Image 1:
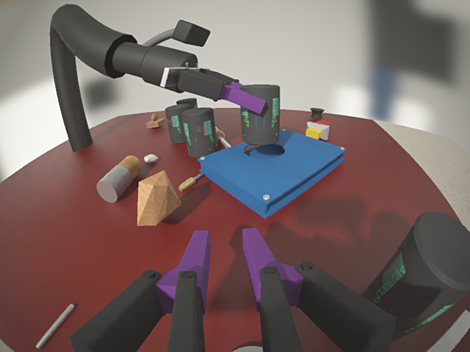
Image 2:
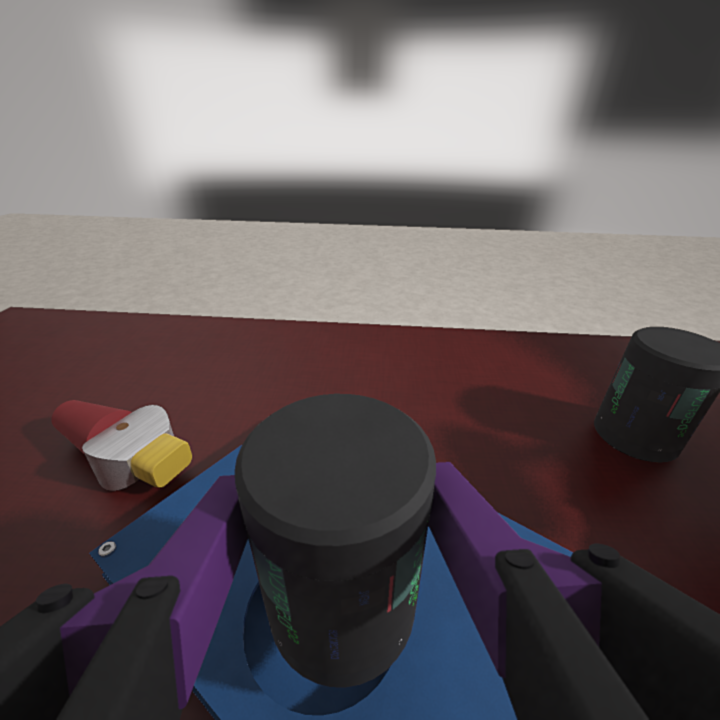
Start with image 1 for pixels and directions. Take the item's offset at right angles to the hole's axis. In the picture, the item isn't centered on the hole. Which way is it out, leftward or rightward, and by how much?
Leftward, 5.0 mm
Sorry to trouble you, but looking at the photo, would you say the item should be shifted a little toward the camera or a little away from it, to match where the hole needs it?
away
